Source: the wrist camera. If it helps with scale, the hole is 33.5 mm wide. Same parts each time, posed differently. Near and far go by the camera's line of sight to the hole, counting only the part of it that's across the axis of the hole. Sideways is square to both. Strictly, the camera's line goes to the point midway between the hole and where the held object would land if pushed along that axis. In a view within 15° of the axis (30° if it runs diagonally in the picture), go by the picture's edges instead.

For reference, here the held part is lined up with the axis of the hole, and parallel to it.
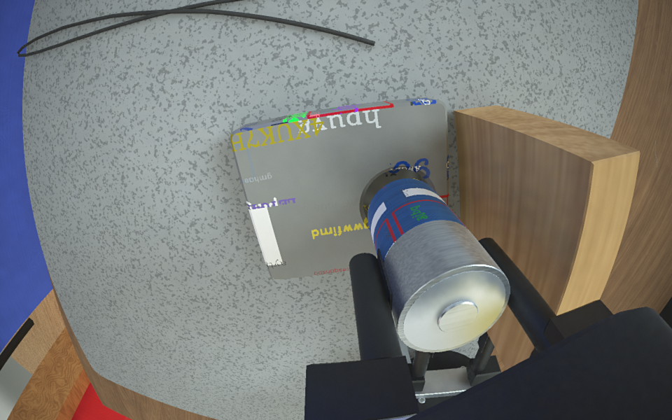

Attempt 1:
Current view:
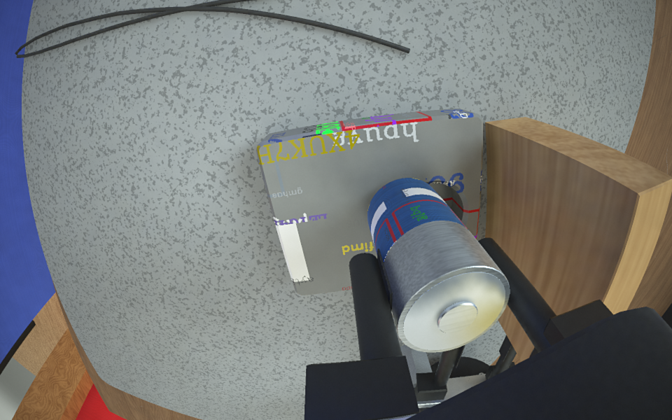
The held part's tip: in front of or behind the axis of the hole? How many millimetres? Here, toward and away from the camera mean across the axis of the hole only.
in front, 11.4 mm
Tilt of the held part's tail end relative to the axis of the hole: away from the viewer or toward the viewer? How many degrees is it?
0°
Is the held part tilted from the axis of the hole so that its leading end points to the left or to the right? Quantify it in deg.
0°
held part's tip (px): (404, 213)
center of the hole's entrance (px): (432, 219)
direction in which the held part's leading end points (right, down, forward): [-0.04, -0.44, 0.90]

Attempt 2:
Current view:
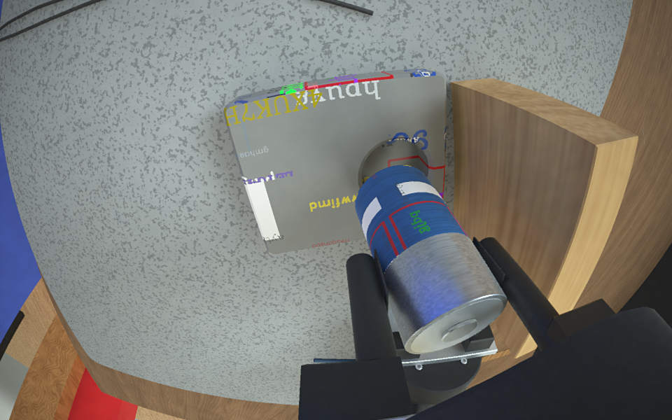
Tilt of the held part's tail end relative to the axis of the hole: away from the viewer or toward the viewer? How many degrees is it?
away, 10°
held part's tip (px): (393, 198)
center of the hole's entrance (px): (397, 175)
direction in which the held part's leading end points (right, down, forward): [-0.19, -0.64, 0.75]

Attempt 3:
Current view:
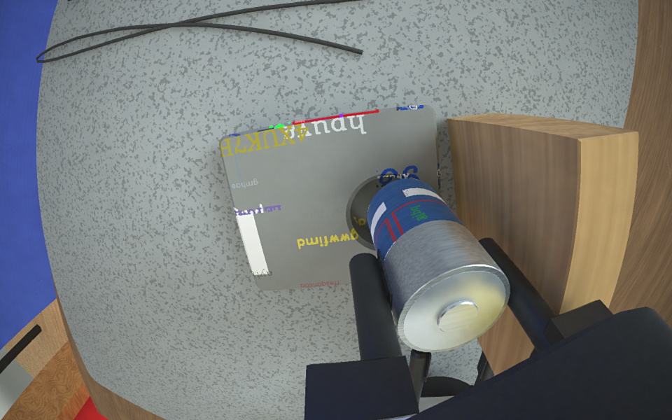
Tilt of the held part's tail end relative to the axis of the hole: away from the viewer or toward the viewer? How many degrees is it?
away, 7°
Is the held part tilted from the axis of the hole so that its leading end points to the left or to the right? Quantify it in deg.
left, 1°
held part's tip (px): (404, 213)
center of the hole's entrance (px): (387, 214)
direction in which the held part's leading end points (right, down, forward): [-0.04, -0.43, 0.90]

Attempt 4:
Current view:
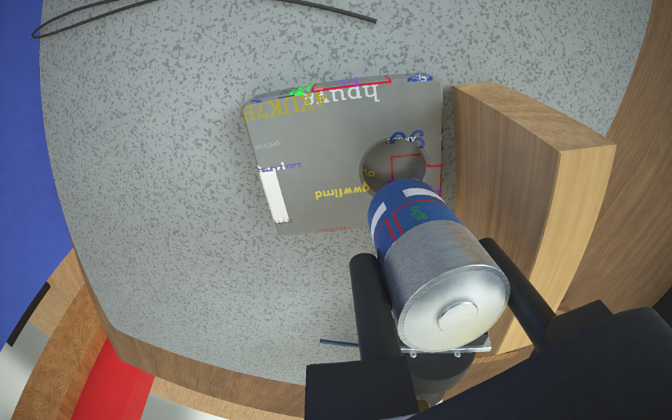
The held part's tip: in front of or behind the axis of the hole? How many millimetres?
behind, 6.1 mm
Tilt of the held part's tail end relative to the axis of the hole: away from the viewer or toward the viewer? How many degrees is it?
toward, 7°
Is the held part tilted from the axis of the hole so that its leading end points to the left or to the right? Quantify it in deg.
left, 6°
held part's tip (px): (404, 213)
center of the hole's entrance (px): (395, 171)
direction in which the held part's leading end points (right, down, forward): [-0.04, -0.43, 0.90]

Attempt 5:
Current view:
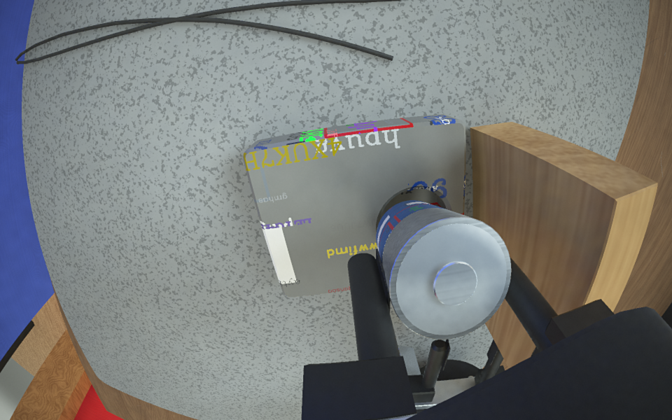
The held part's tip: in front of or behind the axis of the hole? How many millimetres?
behind, 1.4 mm
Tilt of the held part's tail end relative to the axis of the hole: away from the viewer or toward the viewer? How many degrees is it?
toward, 20°
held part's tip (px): (412, 236)
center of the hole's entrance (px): (415, 223)
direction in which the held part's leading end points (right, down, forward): [0.08, -0.10, 0.99]

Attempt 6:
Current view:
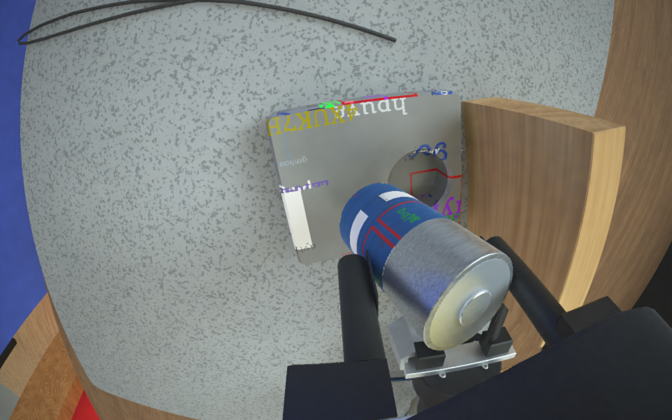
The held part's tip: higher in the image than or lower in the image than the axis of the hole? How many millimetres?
lower, 6.9 mm
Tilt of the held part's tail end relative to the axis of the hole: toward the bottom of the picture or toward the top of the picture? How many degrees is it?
up, 2°
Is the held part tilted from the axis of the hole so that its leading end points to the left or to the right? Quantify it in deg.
left, 12°
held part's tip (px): (375, 219)
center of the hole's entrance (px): (421, 184)
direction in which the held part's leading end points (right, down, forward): [-0.34, -0.36, 0.87]
